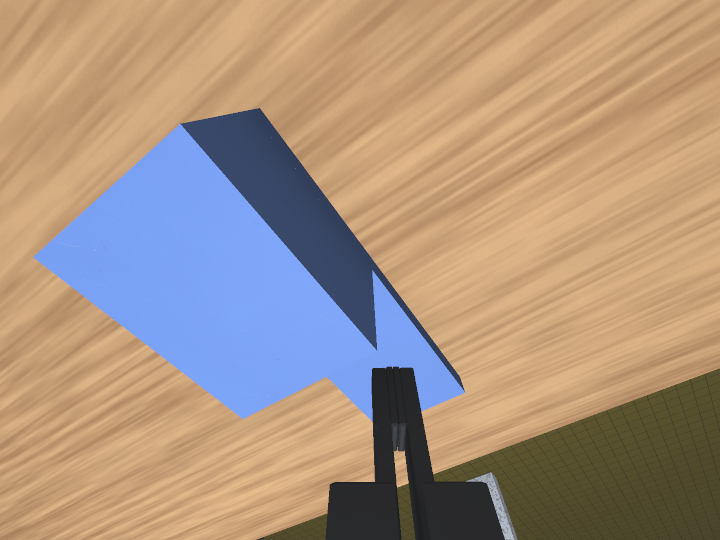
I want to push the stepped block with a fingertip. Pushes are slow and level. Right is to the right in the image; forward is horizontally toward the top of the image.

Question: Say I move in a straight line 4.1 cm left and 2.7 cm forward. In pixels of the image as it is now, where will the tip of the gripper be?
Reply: [268, 317]

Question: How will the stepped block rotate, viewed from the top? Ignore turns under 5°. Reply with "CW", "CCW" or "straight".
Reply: straight

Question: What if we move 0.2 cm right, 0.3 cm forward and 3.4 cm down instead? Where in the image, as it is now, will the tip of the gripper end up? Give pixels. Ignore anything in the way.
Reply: [389, 316]

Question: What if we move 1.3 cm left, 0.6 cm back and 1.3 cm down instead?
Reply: [356, 364]

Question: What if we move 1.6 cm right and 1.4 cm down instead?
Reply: [429, 352]

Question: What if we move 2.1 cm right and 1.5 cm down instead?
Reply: [440, 349]

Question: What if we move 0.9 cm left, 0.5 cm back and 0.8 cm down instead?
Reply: [366, 371]

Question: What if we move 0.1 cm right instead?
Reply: [394, 378]

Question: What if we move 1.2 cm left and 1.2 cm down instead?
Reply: [357, 354]

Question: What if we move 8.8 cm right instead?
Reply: [636, 379]
